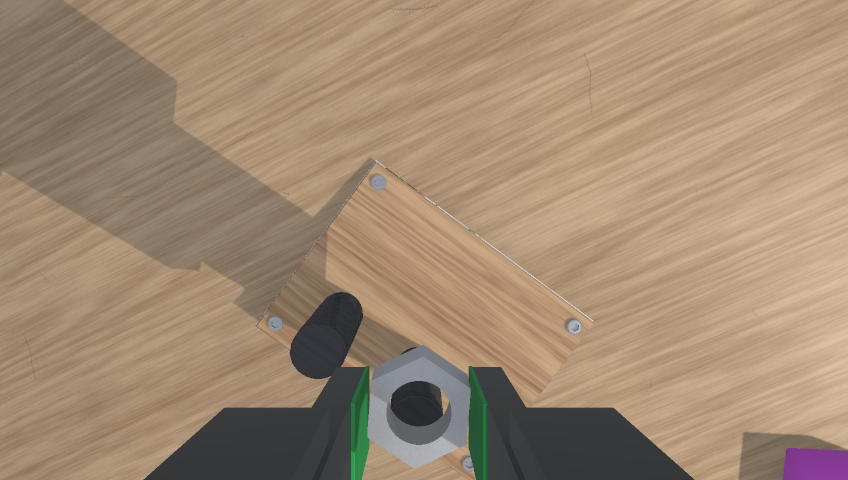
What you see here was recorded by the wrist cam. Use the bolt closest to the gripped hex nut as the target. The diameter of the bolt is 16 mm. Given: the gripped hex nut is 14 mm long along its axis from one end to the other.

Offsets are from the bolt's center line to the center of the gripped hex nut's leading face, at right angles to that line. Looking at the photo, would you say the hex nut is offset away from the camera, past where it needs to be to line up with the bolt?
No
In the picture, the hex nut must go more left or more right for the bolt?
More left
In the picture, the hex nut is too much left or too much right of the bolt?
Too much right
